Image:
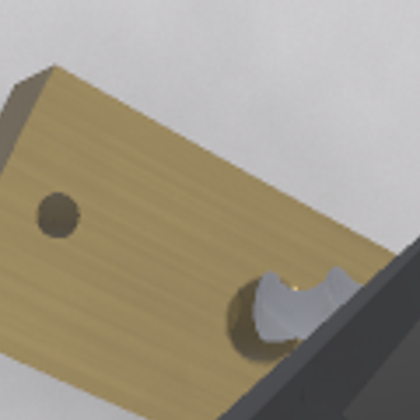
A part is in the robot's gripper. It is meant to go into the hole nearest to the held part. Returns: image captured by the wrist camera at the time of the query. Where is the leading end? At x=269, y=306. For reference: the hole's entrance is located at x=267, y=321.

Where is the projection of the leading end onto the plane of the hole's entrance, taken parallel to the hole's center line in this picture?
x=240, y=300
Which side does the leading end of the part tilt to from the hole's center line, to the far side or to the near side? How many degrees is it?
far side, 5°
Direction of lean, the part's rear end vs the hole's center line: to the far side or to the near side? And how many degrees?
near side, 5°
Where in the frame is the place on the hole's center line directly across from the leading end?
x=297, y=327
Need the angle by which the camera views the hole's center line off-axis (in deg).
24°
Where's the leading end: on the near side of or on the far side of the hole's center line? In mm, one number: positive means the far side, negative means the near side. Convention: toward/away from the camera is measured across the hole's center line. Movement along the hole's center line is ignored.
-6
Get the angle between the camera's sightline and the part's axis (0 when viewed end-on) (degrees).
19°
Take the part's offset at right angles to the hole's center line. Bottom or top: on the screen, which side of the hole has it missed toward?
top
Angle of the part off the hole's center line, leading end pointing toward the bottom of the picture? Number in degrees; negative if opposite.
+3
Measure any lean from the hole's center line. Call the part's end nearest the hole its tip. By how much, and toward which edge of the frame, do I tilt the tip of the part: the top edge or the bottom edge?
3° toward the top edge
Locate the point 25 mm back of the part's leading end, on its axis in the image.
x=325, y=307
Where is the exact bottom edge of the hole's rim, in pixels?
x=259, y=362
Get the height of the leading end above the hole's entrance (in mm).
13 mm
